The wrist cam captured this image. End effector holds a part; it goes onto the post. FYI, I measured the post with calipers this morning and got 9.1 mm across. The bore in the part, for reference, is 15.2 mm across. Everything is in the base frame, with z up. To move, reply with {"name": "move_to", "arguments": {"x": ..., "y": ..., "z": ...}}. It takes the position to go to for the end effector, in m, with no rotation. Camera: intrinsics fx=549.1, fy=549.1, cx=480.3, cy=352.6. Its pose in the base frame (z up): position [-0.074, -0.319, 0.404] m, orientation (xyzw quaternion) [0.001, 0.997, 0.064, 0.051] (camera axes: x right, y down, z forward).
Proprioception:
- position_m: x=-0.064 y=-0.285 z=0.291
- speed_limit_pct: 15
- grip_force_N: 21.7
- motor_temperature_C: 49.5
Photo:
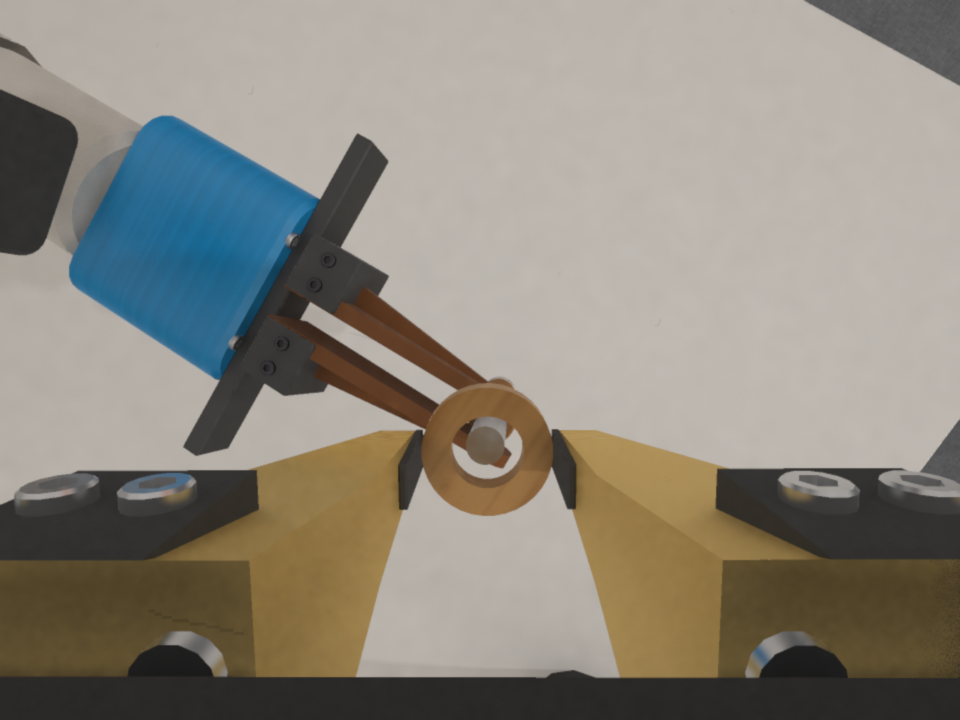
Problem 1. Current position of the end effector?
x=-0.064 y=-0.285 z=0.291

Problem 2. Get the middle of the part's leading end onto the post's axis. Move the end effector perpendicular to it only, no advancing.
{"name": "move_to", "arguments": {"x": -0.063, "y": -0.283, "z": 0.291}}
